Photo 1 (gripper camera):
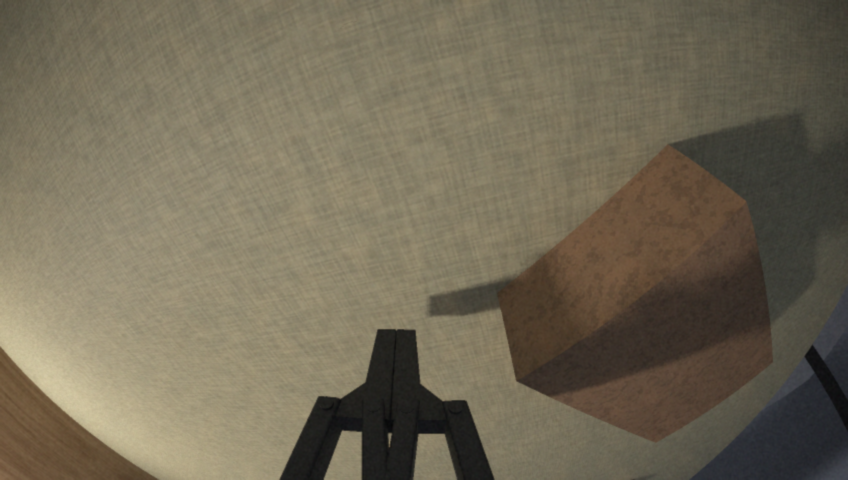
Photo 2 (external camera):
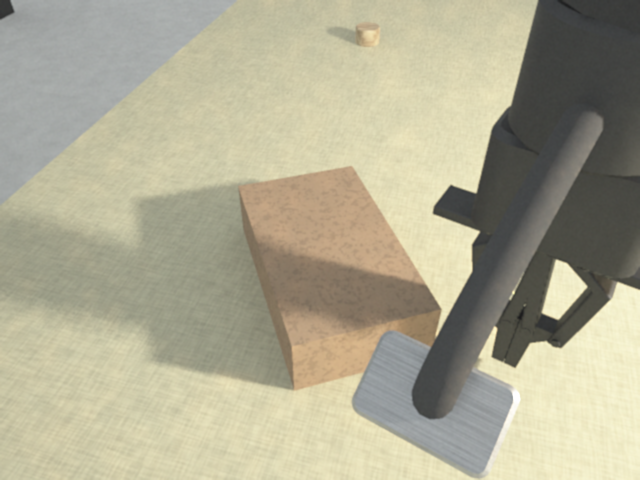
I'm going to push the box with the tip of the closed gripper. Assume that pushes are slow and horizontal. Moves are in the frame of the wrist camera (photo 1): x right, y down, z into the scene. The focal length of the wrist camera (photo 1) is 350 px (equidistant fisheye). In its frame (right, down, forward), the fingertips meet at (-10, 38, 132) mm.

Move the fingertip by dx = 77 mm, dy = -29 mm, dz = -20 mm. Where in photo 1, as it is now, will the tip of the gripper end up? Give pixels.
(610, 266)

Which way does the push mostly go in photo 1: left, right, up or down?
right

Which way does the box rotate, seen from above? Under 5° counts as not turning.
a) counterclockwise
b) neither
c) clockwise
c
